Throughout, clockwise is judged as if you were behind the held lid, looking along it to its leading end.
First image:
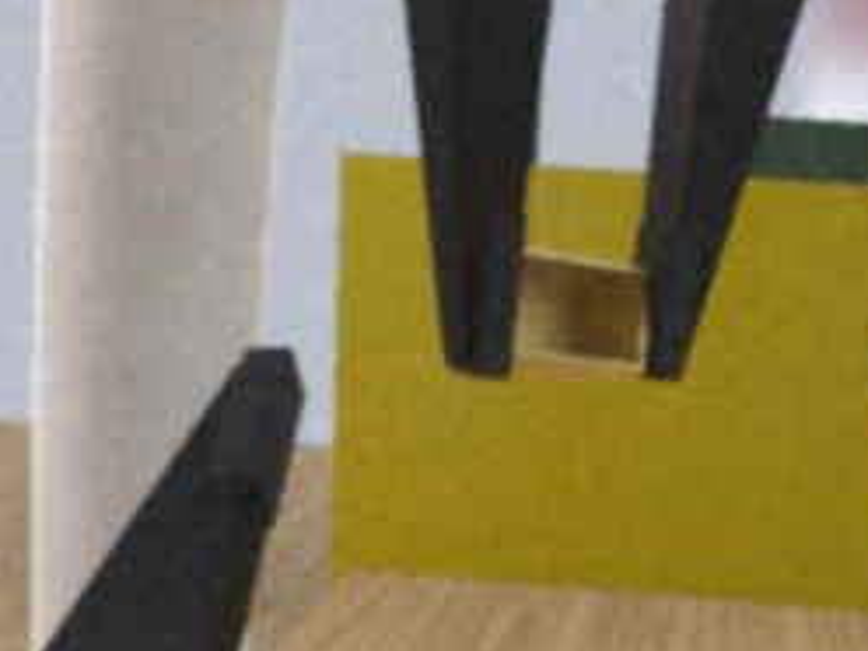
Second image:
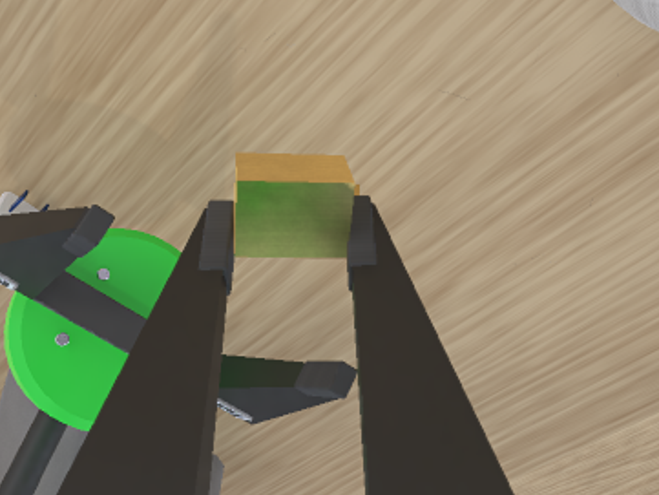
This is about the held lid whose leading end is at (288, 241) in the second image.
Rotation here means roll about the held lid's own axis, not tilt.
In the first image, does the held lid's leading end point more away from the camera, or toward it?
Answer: Toward

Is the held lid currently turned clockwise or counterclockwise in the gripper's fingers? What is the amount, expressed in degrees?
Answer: Counterclockwise, 6°

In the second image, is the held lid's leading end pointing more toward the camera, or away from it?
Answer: Away

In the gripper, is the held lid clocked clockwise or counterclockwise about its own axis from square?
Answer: Counterclockwise
